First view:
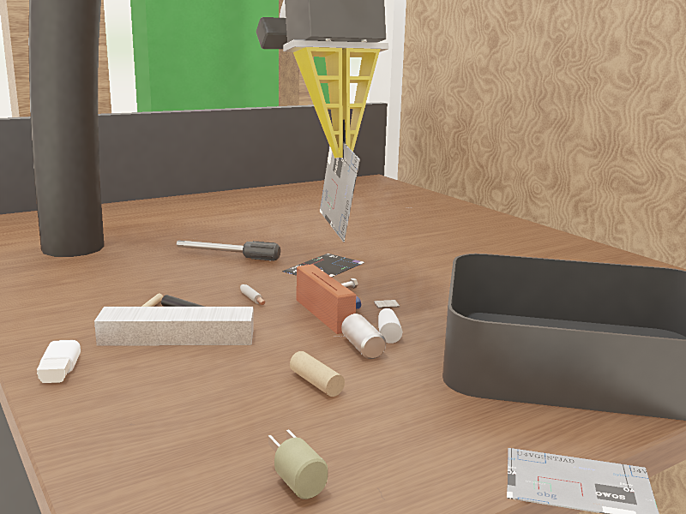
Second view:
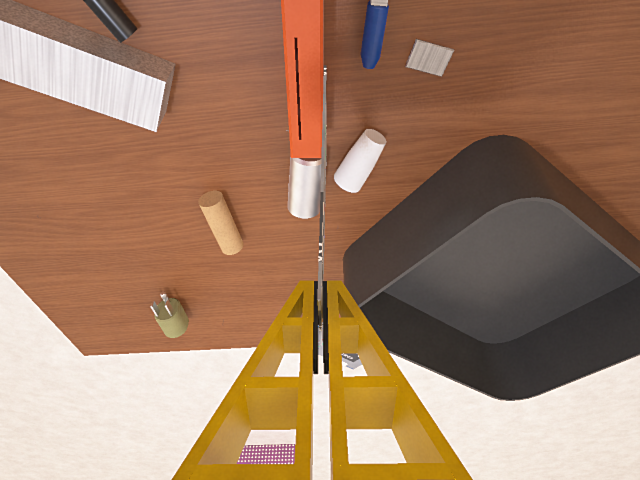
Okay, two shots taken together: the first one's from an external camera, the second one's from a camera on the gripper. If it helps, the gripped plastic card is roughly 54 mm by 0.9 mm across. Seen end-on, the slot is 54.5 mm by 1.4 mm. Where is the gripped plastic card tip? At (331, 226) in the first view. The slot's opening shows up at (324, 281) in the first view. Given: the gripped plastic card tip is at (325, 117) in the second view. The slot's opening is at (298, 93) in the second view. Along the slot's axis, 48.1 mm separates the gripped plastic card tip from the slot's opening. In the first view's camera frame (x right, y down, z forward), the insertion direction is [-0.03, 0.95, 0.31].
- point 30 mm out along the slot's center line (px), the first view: (324, 250)
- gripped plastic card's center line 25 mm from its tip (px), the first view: (335, 203)
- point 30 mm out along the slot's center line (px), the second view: (295, 124)
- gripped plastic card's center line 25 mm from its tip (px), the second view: (324, 168)
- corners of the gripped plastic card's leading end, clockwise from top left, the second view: (324, 67), (326, 67), (326, 156), (324, 156)
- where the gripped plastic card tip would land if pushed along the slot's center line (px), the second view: (325, 66)
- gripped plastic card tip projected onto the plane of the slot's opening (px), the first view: (330, 274)
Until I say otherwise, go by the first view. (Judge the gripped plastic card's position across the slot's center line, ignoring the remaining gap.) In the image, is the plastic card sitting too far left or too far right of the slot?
Right
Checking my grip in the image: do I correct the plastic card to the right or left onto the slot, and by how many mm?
Left, 6.0 mm
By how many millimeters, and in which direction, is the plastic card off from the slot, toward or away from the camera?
18.6 mm away from the camera
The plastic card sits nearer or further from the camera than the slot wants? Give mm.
Further, 18.6 mm.
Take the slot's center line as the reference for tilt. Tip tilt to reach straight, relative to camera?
17° toward the camera.
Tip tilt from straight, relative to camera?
17° away from the camera.
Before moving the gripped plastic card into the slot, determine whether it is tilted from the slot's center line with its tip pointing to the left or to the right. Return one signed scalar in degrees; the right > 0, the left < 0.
-7
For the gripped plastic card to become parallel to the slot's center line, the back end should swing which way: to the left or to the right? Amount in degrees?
7° left
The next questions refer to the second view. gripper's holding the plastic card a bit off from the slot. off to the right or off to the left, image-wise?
to the right
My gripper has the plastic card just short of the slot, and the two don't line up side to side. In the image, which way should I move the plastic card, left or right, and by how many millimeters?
Left, 12.7 mm
